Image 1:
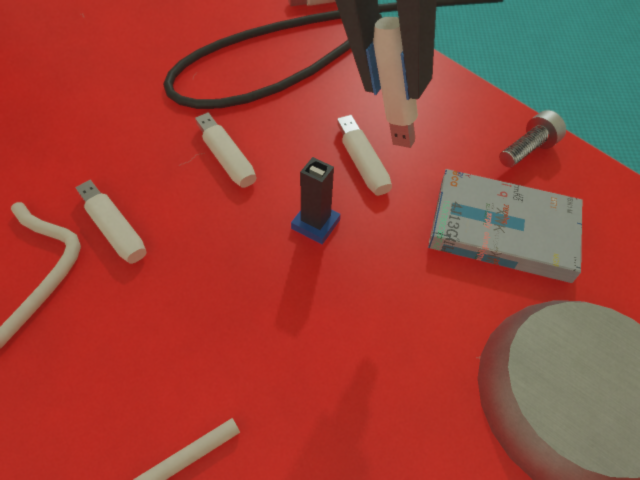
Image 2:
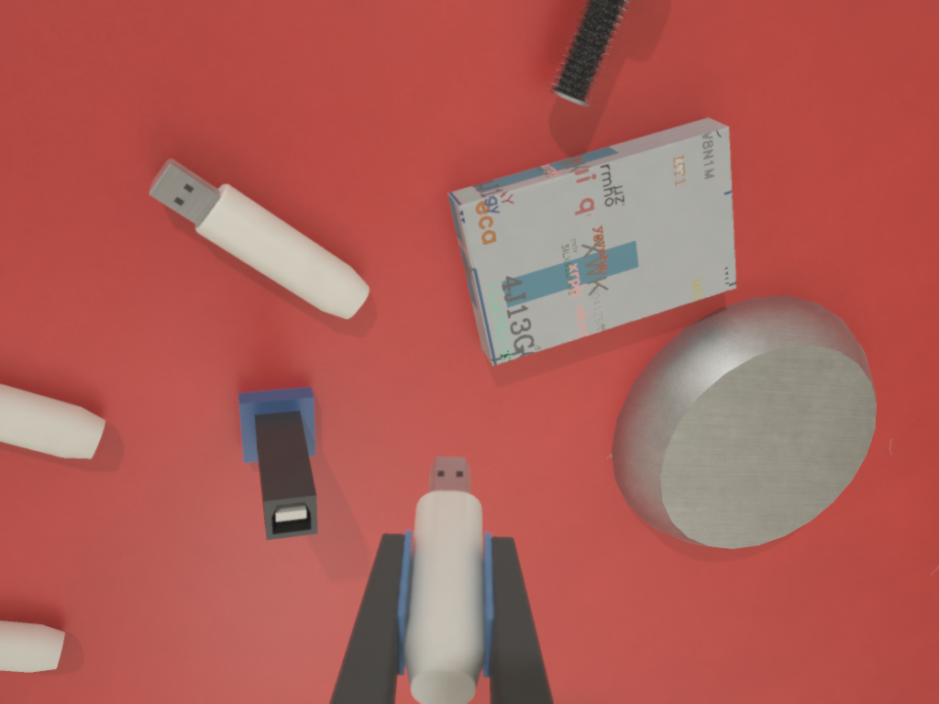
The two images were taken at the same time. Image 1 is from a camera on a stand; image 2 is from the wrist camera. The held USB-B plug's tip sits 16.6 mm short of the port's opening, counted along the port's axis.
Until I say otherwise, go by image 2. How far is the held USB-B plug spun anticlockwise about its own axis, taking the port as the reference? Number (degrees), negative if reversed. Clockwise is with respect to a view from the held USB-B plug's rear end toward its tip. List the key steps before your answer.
Across its tip, its midline runs from [430, 470] to [470, 471]
Matched to the port, that would run from [430, 470] to [470, 472]
So it's rolled about 1° anticlockwise
Answer: +1

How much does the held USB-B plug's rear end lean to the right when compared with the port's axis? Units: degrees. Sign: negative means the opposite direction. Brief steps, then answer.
Tip at [450, 471]
50 mm back along its center line: [443, 677]
If it were straight, that would be at [533, 661]
The difference has a component of 90.1 px to the left
At about 6.78 px/mm, that's 90.1 / 6.78 = 13.3 mm
Its rear end leans asin(13.3 / 50) = 15° that way, so its tip points to the right
Answer: -15

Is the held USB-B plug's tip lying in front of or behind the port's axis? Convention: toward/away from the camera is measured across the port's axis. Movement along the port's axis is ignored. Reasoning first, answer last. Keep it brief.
Image 2: tip at [450, 471], port at [291, 518]
Image 1: tip at [405, 141], port at [317, 169]
Let g be the gap along the axis, d the offset away from image 2's camera, and s the offset to the right in image 2
s ≈ 33.6 mm
In image 2 it looks -3.4 mm out along the axis: 0.61 g + 0.78 d - 0.11 s = -3.4
In image 1 it looks 12.4 mm out along the axis: 0.66 g - 0.72 d - 0.22 s = 12.4
Solving: g = 16.4 mm, d = -12.5 mm
Answer: in front

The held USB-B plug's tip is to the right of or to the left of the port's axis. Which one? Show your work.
Tip at [450, 471], port at [291, 518]
Gap along the axis ≈ 16.6 mm
Pushed straight in, it lands at [431, 427]
Its miss has a component of 159.1 px to the right
Scale that way ≈ 4.73 px/mm
Offset = 159.1 / 4.73 = 33.6 mm
Answer: right
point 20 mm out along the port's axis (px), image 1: [318, 135]
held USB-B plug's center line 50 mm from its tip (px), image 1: [389, 28]
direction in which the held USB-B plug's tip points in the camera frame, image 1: [0.23, 0.63, 0.75]
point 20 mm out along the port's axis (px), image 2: [300, 580]
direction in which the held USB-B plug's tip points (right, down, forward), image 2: [0.00, -0.49, 0.87]
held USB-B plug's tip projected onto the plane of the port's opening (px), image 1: [399, 168]

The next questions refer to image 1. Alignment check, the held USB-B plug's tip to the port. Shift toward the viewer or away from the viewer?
toward

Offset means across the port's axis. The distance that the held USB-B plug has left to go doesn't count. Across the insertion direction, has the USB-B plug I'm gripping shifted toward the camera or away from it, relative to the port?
It has shifted away from the camera.
